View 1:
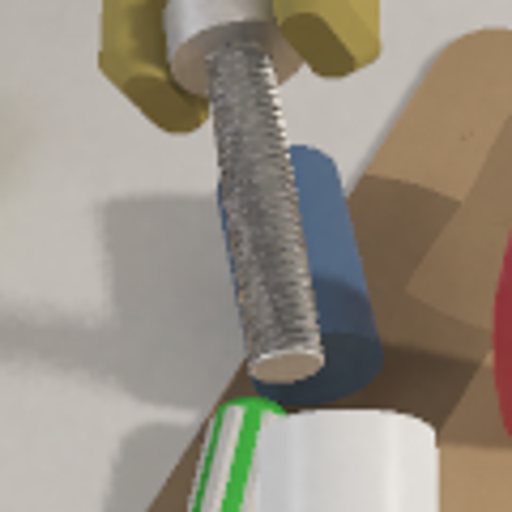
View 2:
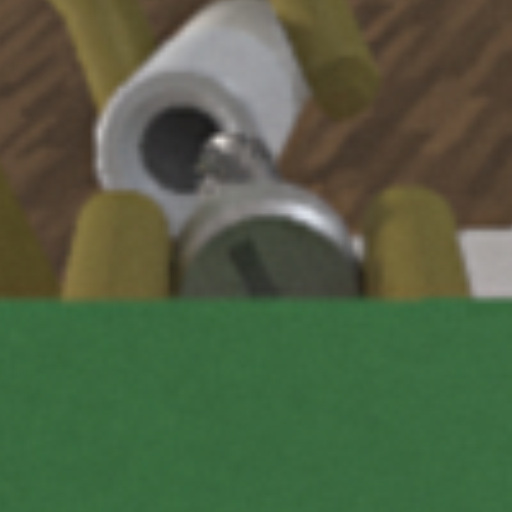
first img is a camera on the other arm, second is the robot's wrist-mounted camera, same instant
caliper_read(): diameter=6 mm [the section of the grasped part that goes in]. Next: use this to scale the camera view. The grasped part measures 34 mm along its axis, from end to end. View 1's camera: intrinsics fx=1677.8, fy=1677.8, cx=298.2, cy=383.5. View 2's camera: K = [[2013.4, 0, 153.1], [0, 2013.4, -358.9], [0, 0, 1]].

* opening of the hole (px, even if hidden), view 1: (346, 432)
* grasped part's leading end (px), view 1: (287, 368)
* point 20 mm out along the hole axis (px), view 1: (345, 185)
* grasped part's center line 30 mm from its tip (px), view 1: (235, 43)
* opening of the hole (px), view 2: (180, 153)
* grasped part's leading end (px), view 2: (236, 170)
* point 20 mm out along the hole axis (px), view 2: (134, 214)
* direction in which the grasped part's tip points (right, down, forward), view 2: [-0.01, 0.04, 1.00]
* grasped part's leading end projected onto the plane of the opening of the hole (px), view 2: (246, 154)
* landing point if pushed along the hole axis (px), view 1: (287, 440)
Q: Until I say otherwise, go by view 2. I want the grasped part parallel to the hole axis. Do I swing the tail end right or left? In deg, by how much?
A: left, 10°
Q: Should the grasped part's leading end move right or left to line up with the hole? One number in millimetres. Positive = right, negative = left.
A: -5.1
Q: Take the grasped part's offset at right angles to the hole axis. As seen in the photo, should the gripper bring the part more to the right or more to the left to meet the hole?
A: It should bring it more to the left.
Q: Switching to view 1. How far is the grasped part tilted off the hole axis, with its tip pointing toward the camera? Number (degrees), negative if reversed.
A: +6
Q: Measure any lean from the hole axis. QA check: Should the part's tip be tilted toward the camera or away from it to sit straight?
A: The tip should be tilted 6° away from the camera.
